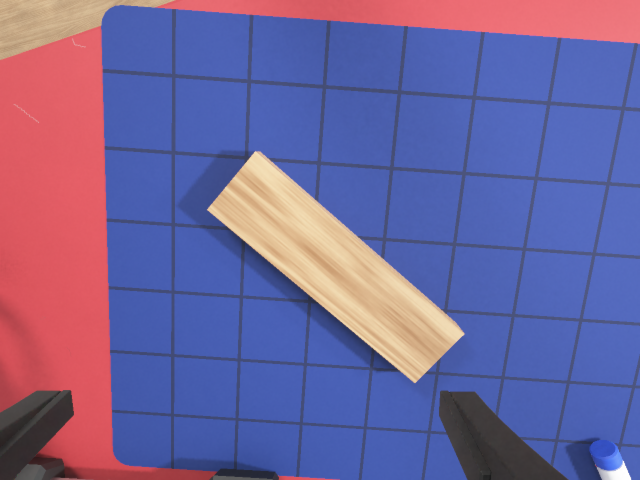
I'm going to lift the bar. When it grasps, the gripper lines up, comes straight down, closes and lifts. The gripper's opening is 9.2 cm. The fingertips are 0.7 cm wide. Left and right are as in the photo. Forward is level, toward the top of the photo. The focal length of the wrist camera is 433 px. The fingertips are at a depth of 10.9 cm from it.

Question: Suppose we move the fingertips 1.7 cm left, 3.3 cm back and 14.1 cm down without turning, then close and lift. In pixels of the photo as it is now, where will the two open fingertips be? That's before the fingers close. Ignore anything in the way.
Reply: (187, 316) and (343, 316)

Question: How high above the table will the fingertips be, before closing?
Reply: 1.4 cm

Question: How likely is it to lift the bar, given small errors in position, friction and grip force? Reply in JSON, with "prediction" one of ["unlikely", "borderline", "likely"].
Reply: {"prediction": "unlikely"}

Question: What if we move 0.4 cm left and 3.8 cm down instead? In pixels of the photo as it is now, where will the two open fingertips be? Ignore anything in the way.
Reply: (125, 338) and (396, 338)

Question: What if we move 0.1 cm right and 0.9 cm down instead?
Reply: (97, 381) and (435, 382)

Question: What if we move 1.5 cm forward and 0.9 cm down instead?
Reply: (86, 330) and (432, 330)

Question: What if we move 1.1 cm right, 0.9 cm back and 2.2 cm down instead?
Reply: (154, 388) and (455, 388)

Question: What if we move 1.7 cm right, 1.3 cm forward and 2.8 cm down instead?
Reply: (174, 311) and (472, 311)

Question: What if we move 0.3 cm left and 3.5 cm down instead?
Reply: (122, 341) and (401, 341)
